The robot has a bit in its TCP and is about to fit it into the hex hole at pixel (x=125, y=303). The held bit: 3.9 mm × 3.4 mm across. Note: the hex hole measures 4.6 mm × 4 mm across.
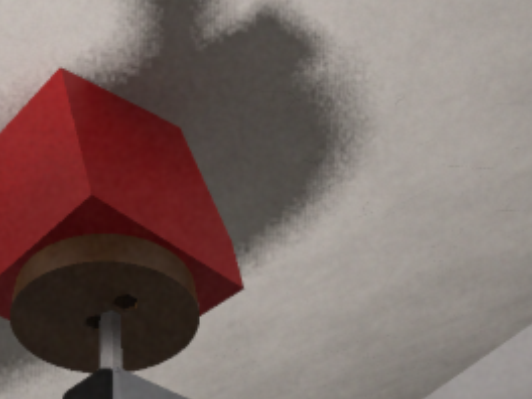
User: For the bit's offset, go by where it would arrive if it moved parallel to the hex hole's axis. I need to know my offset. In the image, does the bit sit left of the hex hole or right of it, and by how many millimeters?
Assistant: Left of it, 2.7 mm
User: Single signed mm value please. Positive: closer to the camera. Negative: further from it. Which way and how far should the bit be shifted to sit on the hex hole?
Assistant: 1.8
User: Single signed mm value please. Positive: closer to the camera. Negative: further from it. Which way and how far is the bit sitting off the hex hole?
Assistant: -1.8
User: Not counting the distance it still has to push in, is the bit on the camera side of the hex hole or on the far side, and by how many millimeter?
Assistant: On the far side, 1.8 mm.
